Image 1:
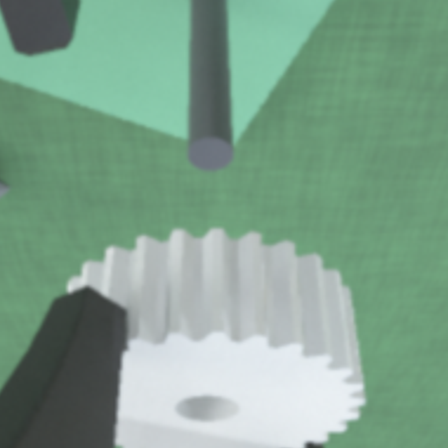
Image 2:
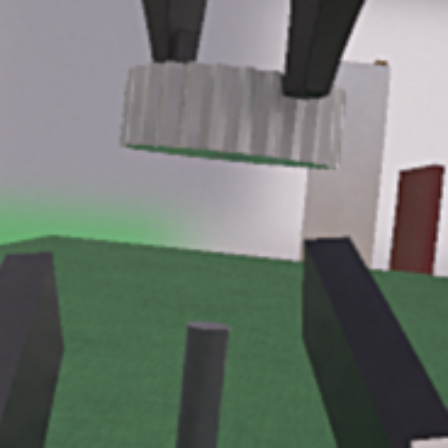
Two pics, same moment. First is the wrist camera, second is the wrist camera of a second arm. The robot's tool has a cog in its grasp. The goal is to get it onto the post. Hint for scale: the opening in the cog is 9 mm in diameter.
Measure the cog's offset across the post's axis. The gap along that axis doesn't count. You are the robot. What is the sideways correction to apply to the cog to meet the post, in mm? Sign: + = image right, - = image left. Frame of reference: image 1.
+0.7 mm

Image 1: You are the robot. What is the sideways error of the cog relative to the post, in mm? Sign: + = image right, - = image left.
-0.7 mm

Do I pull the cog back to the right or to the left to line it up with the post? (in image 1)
right
